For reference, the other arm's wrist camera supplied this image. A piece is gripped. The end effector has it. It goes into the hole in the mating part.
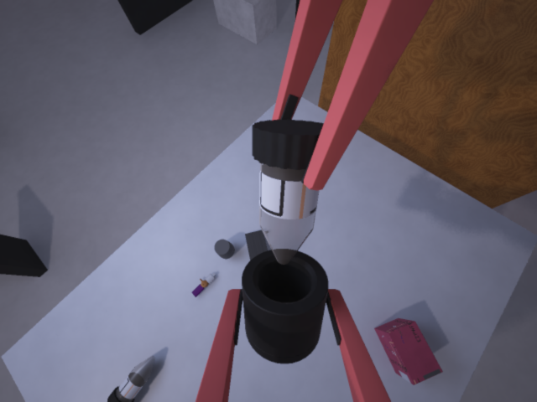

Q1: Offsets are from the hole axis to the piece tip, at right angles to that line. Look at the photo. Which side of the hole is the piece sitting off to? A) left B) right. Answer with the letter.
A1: A

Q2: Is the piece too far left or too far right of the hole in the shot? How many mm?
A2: Left, 1.0 mm

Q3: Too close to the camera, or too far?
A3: Too far.

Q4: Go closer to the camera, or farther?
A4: Closer.

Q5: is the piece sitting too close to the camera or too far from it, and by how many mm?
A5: too far from the camera, 9.4 mm

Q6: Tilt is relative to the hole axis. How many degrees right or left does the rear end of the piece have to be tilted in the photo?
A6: 2° left.

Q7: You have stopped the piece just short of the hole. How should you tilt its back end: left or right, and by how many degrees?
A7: Left, 2°
